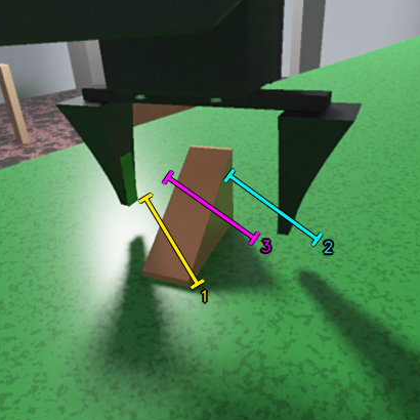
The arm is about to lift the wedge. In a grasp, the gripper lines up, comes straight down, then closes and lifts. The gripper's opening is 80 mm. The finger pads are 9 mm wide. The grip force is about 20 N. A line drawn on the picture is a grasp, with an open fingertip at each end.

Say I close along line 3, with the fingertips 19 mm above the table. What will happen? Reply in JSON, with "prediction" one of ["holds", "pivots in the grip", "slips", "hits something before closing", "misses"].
{"prediction": "holds"}
